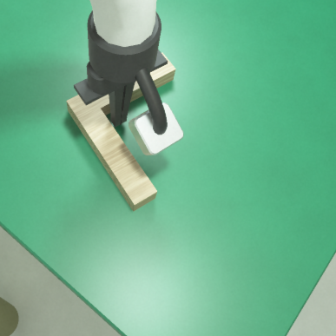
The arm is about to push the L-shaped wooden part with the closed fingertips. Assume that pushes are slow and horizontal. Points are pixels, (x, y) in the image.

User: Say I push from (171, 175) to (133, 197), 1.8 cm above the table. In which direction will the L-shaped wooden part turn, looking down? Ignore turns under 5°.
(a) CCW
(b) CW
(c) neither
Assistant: b

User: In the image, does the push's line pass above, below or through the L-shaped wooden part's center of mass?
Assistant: Below it

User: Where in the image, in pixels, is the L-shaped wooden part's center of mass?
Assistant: (119, 120)
